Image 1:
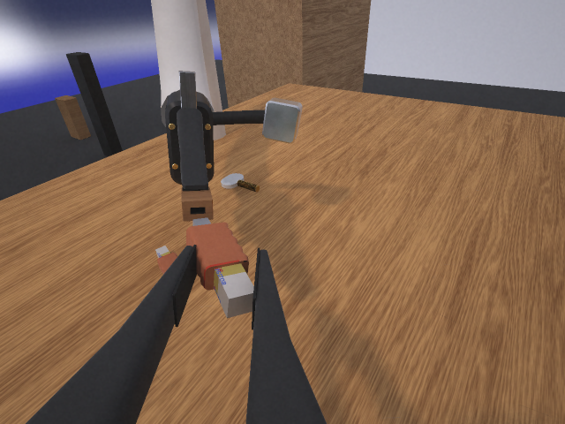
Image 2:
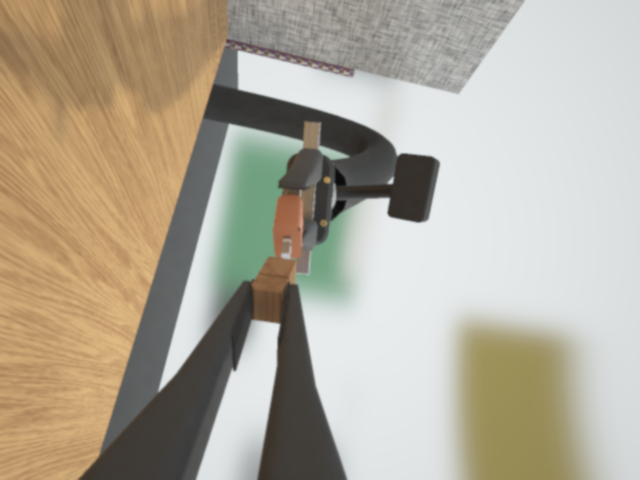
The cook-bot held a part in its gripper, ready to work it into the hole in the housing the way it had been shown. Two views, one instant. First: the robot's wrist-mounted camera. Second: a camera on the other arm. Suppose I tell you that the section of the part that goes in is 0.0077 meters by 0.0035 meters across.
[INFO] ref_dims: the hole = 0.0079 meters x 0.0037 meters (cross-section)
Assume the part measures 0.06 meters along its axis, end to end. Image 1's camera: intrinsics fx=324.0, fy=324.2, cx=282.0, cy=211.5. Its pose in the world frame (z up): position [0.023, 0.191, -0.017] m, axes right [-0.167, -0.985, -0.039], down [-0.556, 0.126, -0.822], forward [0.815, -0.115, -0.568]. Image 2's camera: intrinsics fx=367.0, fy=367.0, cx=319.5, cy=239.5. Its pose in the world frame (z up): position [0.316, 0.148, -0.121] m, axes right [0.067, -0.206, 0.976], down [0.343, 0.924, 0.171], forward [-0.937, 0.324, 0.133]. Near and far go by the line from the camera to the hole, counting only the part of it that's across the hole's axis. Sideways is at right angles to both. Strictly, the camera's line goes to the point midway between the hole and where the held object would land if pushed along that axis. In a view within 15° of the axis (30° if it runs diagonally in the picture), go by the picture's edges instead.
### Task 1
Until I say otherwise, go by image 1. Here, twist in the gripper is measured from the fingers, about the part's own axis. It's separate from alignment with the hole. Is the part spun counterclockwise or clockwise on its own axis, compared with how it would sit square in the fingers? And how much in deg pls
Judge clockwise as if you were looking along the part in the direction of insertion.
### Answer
Clockwise, 5°
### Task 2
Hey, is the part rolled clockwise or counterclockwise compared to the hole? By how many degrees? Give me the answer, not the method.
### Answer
Clockwise, 3°
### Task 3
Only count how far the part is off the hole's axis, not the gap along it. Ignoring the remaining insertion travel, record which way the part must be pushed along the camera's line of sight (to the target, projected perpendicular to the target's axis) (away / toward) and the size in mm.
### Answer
Toward, 1 mm
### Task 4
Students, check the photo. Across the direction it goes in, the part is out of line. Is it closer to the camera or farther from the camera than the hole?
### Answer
Farther
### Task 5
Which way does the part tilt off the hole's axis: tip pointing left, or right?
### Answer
Left
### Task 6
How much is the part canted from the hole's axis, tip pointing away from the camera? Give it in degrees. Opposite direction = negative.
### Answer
-11
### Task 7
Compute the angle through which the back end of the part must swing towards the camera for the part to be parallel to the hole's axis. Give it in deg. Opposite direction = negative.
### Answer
11
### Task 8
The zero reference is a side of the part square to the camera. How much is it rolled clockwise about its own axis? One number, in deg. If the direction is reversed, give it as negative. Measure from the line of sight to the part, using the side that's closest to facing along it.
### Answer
23
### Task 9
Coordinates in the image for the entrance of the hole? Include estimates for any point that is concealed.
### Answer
[197, 210]
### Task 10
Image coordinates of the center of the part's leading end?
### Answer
[200, 221]
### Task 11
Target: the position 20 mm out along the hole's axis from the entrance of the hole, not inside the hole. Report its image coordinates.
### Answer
[199, 225]
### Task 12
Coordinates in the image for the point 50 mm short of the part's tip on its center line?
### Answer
[233, 287]
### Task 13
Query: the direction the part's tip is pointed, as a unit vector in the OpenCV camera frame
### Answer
[-0.45, -0.50, 0.74]
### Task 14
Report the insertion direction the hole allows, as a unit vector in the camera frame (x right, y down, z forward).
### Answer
[-0.27, -0.37, 0.89]
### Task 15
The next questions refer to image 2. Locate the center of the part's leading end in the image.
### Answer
[285, 259]
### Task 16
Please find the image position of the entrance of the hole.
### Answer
[282, 274]
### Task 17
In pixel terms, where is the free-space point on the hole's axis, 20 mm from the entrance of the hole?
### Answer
[292, 253]
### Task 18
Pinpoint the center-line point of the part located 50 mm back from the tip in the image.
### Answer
[291, 202]
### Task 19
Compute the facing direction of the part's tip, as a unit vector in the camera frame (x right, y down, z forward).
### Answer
[0.01, 0.60, -0.80]
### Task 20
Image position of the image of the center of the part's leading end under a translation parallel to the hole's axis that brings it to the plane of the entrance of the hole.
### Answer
[279, 272]
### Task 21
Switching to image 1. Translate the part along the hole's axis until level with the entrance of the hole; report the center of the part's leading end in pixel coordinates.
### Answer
[199, 212]
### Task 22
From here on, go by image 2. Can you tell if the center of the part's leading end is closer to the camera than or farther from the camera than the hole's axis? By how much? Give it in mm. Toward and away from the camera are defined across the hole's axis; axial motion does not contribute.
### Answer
0 mm
